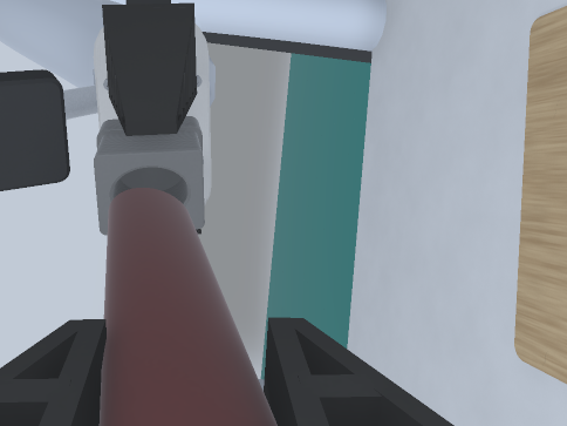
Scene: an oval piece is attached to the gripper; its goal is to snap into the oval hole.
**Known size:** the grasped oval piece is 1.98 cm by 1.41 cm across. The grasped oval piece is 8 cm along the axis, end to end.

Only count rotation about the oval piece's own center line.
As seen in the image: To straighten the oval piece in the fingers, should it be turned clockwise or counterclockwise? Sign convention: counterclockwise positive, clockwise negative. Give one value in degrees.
22

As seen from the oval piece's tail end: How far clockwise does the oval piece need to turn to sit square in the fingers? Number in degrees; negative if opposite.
-22

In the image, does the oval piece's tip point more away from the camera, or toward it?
Away

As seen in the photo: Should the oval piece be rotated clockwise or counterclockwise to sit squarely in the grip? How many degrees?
Counterclockwise, 22 degrees

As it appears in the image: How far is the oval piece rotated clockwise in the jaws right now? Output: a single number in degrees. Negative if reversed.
22
